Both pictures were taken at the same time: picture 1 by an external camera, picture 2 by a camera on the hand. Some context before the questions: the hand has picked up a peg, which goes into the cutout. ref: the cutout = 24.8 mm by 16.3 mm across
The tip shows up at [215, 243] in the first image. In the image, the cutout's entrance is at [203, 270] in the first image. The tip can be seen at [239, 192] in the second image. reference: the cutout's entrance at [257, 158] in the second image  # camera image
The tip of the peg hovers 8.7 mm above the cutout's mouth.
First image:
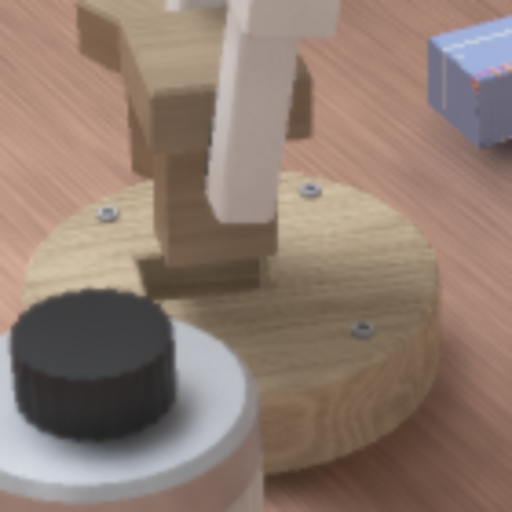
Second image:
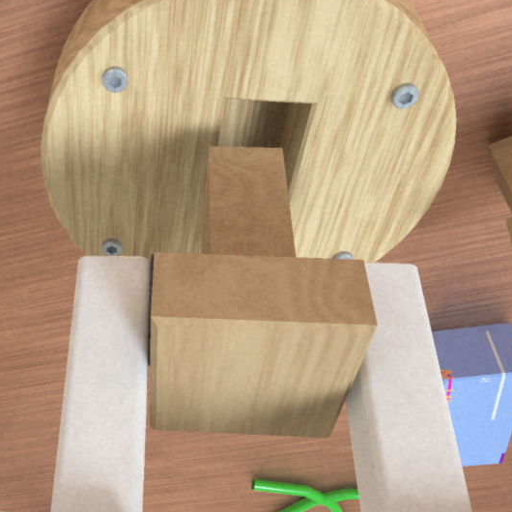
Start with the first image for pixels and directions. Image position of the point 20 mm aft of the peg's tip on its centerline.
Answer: [215, 156]
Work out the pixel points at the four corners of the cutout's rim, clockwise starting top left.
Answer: [136, 256], [258, 242], [272, 285], [148, 300]
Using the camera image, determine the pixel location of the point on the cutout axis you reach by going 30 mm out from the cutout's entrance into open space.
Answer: [197, 140]
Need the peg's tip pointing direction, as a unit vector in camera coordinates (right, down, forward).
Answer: [-0.06, 0.81, 0.58]
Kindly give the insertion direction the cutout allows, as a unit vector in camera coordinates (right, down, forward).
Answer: [-0.02, 0.82, 0.57]
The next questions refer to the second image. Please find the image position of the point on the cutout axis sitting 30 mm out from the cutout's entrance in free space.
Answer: [271, 264]
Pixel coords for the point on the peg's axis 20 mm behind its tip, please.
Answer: [243, 268]
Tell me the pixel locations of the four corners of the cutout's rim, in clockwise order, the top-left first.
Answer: [225, 100], [312, 105], [285, 208], [209, 203]
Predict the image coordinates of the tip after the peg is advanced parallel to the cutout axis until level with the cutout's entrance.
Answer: [236, 165]
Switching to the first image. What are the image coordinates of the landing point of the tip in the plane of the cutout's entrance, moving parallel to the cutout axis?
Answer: [217, 280]
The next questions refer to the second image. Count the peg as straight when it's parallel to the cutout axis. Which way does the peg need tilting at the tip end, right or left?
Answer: Left
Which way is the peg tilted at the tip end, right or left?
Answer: Right
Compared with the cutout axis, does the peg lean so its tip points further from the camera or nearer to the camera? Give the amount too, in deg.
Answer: 2° nearer
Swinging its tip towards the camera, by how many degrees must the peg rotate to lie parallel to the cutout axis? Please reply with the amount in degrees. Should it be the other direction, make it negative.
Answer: -2
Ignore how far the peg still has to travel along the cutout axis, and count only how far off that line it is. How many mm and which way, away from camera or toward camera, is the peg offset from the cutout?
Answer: 1.0 mm away from the camera.
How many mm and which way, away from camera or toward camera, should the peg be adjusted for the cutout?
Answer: 1.0 mm toward the camera.
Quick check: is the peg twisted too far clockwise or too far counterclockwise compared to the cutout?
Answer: counterclockwise
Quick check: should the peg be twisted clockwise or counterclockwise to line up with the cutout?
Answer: clockwise
